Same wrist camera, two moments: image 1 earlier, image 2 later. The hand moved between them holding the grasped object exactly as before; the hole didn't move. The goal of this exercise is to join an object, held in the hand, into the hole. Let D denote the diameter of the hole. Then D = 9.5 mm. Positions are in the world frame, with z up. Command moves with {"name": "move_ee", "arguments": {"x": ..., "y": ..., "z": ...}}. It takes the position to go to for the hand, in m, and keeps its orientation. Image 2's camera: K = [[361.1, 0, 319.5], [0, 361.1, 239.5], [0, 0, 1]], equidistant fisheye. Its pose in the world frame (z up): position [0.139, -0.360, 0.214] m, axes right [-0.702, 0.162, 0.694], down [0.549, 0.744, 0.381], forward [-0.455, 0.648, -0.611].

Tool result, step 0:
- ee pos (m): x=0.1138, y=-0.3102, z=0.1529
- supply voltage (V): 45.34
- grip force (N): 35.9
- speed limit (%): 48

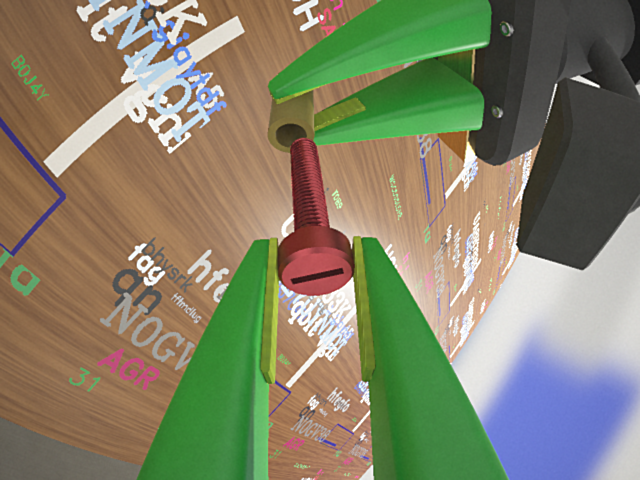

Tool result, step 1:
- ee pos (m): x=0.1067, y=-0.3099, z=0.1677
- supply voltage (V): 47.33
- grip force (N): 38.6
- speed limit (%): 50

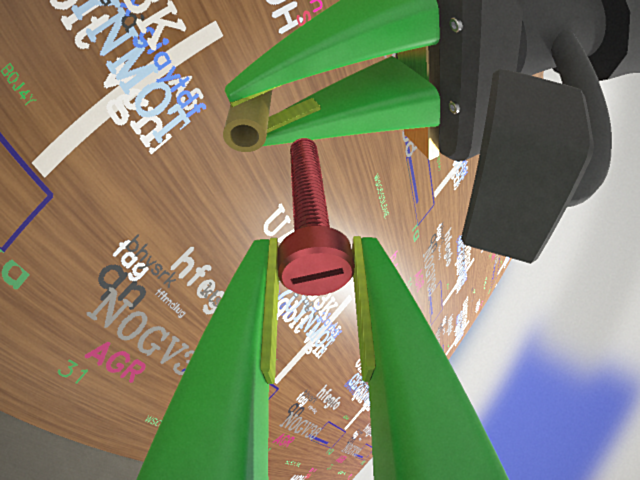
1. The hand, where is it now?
x=0.1067, y=-0.3099, z=0.1677
